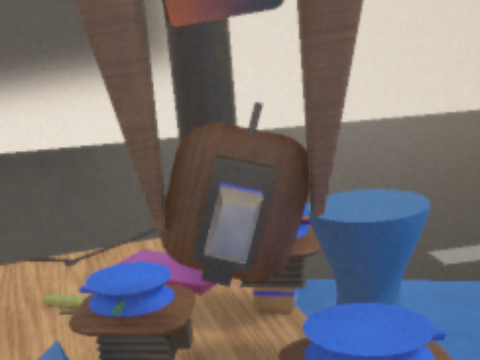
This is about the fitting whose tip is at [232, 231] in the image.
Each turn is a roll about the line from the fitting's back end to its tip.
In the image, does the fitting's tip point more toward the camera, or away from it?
toward
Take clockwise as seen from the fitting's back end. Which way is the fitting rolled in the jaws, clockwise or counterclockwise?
counterclockwise
